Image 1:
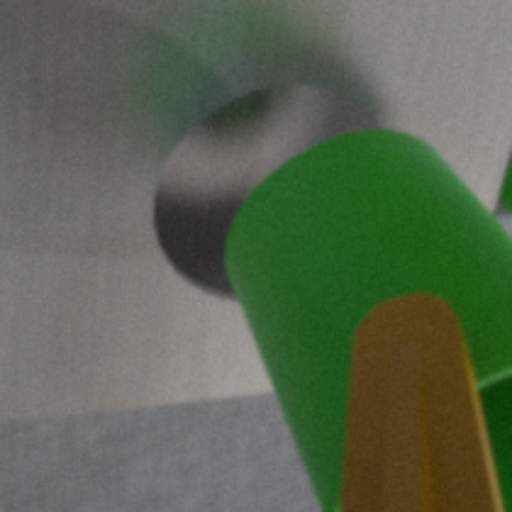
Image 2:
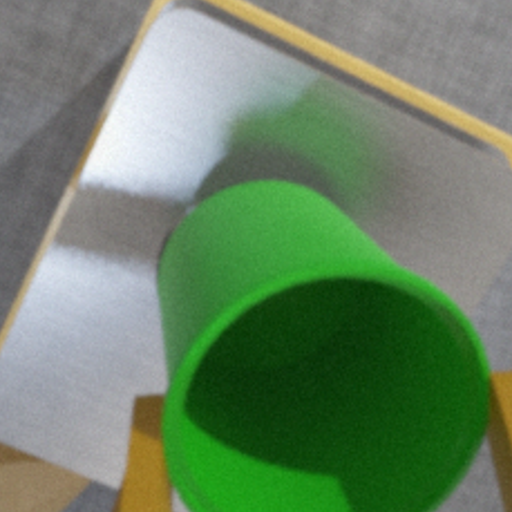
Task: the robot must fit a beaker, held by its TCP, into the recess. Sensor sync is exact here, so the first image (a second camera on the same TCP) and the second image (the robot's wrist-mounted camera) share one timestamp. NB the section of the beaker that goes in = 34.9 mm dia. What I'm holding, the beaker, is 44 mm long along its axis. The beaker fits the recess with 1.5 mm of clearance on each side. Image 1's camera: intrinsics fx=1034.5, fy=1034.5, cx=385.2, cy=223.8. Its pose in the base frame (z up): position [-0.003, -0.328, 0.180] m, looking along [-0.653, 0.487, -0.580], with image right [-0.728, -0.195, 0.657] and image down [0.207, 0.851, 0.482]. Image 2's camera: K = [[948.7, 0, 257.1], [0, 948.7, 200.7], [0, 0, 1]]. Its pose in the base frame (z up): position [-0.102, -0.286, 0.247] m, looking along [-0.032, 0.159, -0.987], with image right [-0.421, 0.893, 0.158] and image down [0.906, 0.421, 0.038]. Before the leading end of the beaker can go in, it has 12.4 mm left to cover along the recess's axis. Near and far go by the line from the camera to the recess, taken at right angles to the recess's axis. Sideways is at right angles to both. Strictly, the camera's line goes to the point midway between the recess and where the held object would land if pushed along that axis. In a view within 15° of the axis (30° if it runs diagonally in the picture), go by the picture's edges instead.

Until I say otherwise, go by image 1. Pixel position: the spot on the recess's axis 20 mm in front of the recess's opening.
[324, 274]
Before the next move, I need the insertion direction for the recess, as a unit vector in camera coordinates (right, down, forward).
[-0.38, -0.52, 0.76]
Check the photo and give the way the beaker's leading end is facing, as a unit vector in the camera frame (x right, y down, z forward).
[-0.42, -0.65, 0.63]
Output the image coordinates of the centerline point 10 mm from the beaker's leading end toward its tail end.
[371, 275]
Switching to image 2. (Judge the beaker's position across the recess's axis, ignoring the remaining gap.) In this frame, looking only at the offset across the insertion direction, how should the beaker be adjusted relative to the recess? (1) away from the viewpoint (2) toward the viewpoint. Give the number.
1
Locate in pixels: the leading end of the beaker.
[261, 280]
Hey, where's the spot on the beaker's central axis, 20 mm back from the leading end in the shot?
[288, 334]
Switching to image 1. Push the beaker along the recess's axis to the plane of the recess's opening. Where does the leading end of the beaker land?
[313, 185]
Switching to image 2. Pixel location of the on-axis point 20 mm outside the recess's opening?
[261, 331]
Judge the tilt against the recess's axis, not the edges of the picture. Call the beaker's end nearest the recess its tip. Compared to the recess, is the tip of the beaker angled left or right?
Left.
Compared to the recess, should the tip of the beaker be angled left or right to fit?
Right.
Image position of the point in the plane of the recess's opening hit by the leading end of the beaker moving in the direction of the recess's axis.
[260, 252]
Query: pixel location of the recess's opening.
[259, 280]
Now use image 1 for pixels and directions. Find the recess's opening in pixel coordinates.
[279, 200]
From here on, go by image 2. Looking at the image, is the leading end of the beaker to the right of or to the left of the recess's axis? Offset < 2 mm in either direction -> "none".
none
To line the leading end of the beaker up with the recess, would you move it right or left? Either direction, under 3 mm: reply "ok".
ok
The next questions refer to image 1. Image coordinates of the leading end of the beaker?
[342, 228]
